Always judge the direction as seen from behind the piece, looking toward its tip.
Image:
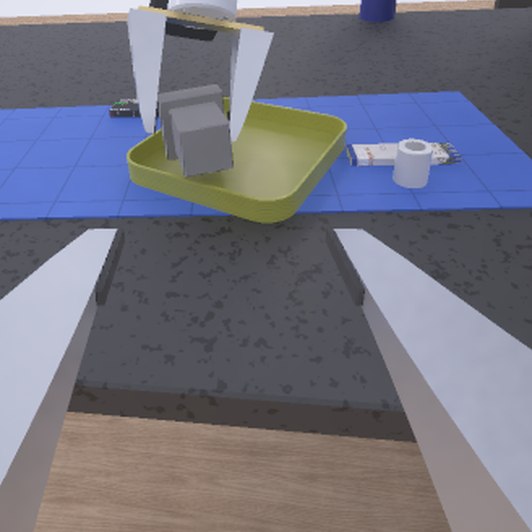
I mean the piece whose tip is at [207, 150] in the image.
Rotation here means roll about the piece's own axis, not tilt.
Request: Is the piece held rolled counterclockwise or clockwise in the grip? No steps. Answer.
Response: Clockwise

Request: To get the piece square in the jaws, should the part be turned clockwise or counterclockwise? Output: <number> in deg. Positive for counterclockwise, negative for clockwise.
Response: 18
